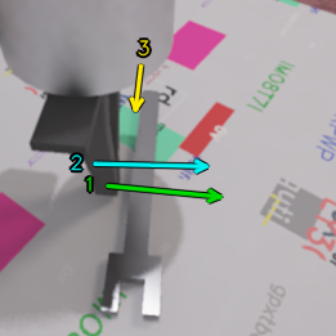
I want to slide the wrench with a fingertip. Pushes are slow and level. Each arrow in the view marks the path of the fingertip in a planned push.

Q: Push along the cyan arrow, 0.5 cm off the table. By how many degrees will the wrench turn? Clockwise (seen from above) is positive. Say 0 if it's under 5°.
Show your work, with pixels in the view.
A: The push goes from (94, 163) to (206, 166).
In the view, it goes mostly right.
The center of mass is at (141, 192).
The push's line passes above the center of mass.
Pushing right, above the center of mass, turns it clockwise.
Answer: 38
